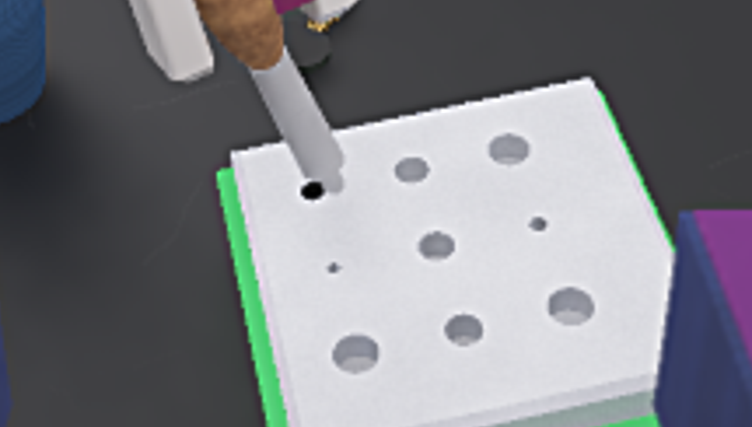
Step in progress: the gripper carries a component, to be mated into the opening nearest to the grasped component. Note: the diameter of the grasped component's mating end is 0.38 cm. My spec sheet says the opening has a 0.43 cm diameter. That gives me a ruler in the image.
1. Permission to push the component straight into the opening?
No. Swing the component's top 14 degrees to the right, pivoting on its lower end. Move the component 3.6 mm to the left and 1.9 mm further from the camera. Then guide it straight in.
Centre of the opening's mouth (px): (313, 190)
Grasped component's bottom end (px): (334, 186)
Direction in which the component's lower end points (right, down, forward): [0.33, 0.63, 0.71]
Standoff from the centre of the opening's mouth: 2.5 mm
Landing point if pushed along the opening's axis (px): (336, 196)
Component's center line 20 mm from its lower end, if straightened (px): (324, 102)
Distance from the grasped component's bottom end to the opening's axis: 4.1 mm
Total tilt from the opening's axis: 14 degrees
